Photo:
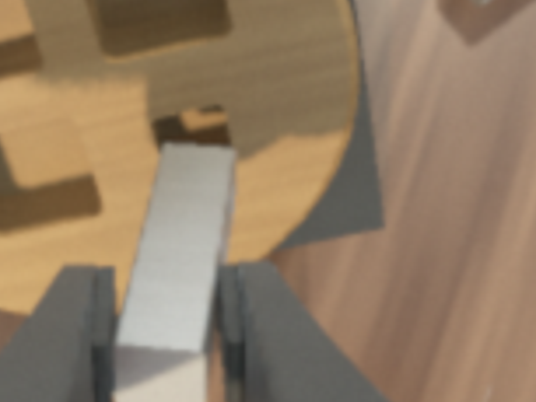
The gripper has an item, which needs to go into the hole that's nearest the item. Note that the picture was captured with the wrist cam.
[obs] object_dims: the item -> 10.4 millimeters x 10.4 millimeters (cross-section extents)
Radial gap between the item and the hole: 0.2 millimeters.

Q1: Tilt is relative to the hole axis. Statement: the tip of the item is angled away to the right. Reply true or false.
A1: true

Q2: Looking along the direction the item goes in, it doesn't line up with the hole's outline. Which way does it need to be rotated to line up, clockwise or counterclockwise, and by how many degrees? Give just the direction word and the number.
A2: counterclockwise 12

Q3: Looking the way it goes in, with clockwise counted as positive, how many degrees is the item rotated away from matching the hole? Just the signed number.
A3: +12
